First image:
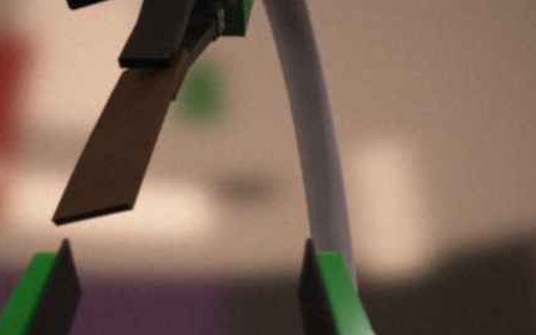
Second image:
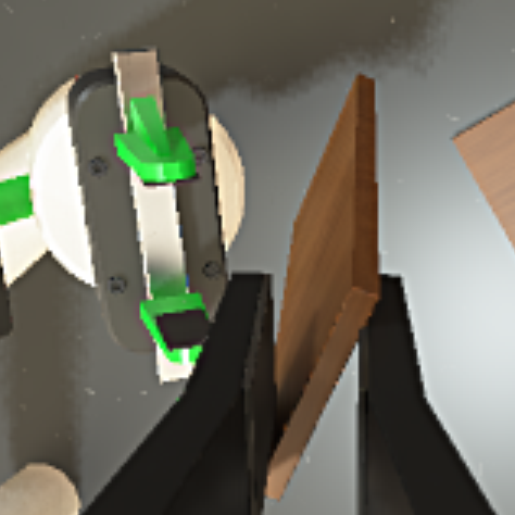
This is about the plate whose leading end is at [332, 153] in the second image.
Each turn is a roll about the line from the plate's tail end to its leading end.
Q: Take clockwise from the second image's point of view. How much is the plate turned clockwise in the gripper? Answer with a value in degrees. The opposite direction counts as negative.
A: 22.3
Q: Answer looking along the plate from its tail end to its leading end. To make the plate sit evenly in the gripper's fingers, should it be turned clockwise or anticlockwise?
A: Anticlockwise
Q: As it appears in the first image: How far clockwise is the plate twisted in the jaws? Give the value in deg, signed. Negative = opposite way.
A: -22.3
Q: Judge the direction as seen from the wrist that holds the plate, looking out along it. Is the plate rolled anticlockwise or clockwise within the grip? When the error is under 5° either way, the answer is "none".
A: Clockwise
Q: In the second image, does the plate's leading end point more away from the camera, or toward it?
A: Away
